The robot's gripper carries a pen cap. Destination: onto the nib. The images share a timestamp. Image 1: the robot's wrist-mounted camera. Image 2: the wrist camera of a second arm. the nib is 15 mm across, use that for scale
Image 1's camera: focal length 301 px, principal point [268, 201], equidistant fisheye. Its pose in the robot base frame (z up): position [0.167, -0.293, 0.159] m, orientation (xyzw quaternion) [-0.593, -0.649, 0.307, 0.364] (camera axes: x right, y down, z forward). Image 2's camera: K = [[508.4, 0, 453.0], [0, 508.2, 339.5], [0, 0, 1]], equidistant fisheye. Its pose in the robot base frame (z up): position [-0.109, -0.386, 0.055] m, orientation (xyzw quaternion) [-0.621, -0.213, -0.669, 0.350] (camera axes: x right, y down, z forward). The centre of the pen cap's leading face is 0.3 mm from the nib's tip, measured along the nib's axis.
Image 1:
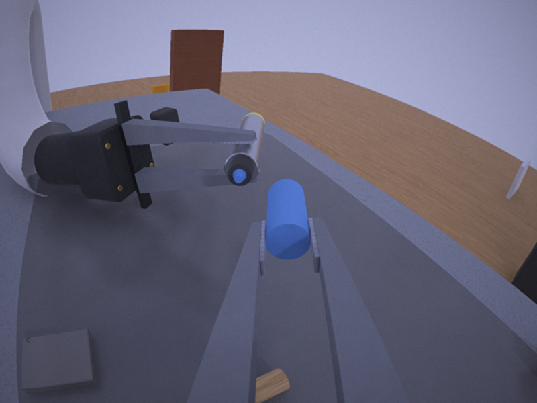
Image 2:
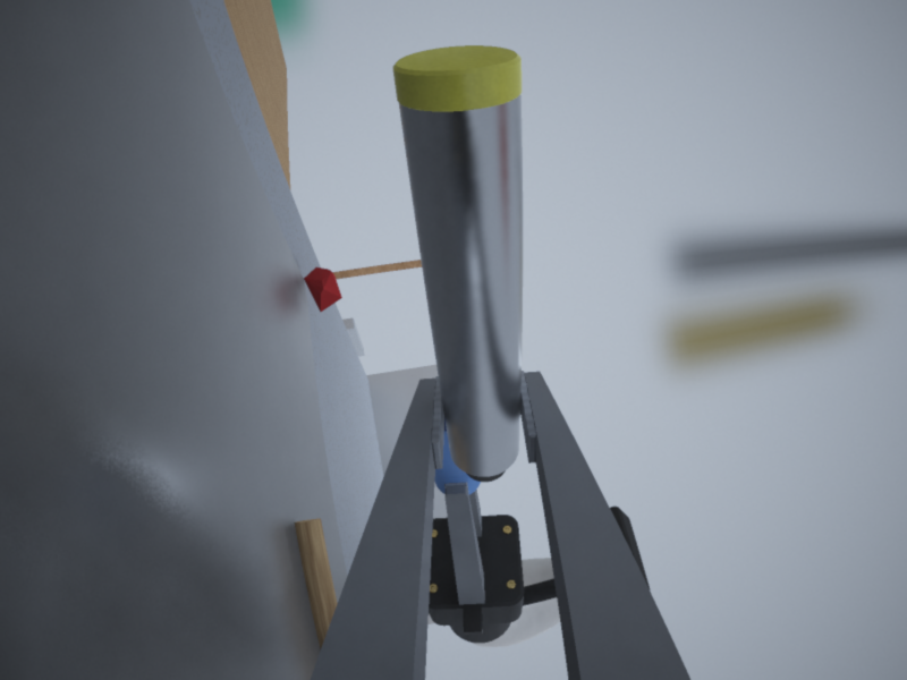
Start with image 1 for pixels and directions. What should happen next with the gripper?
Shift the pen cap 26 mm left and 7 mm closer to the camera. Then slide it straight on.
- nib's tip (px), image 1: [238, 179]
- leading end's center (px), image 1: [286, 194]
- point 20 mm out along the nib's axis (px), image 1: [233, 197]
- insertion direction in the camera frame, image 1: [0.02, -0.49, 0.87]
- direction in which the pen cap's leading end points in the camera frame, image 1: [0.03, -0.50, 0.87]
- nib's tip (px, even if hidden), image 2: [485, 472]
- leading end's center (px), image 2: [450, 412]
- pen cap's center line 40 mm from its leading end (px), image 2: [457, 473]
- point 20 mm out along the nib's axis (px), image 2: [487, 502]
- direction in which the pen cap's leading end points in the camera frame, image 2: [-0.07, -0.73, -0.68]
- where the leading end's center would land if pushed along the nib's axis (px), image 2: [450, 412]
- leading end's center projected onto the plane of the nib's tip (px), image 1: [286, 194]
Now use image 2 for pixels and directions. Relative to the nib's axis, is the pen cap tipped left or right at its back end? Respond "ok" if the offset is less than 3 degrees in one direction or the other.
ok
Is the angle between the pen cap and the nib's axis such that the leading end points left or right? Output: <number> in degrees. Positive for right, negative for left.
+0.5
